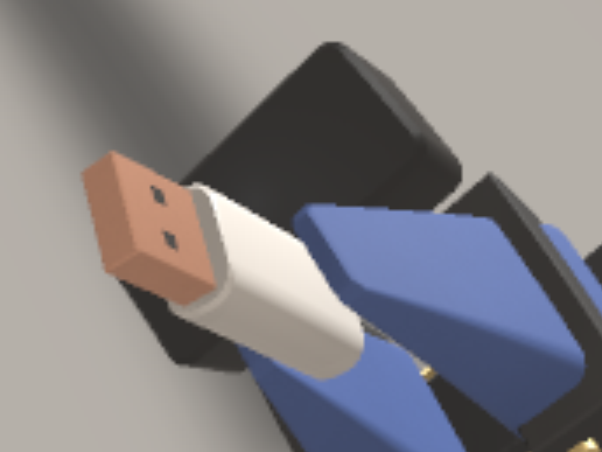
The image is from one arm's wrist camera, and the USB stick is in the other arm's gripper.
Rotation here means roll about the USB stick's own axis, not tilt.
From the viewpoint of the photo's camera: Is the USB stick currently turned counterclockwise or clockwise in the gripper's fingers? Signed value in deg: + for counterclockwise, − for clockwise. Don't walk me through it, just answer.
-14
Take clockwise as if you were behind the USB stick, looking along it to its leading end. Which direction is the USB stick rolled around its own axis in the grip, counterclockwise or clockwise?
Counterclockwise
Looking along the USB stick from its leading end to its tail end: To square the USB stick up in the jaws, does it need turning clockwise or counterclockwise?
Counterclockwise
